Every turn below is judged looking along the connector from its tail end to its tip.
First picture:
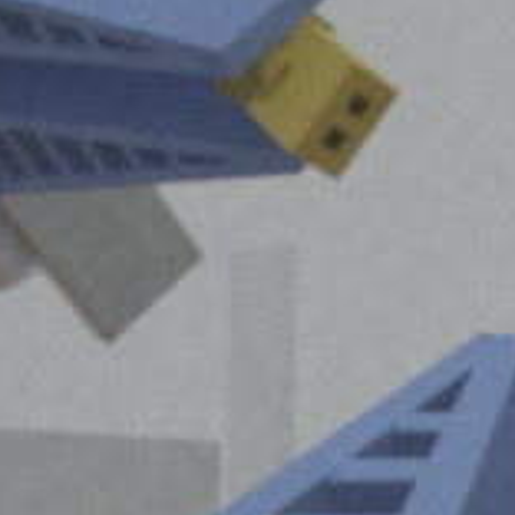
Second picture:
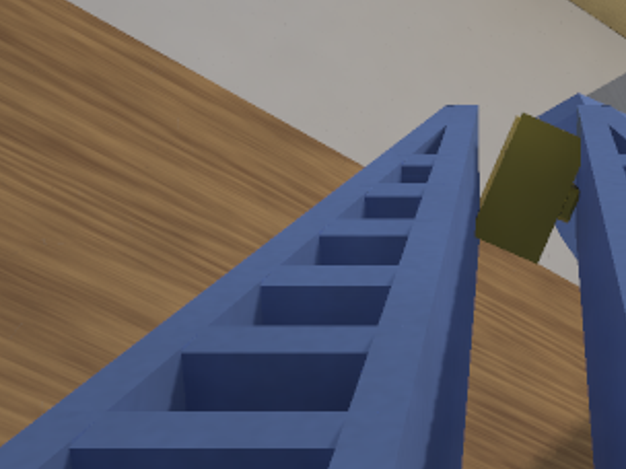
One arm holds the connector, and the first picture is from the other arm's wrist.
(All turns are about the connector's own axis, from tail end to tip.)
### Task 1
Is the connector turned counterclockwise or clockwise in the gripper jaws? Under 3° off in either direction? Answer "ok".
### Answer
Clockwise
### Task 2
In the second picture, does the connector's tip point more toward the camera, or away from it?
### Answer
Away
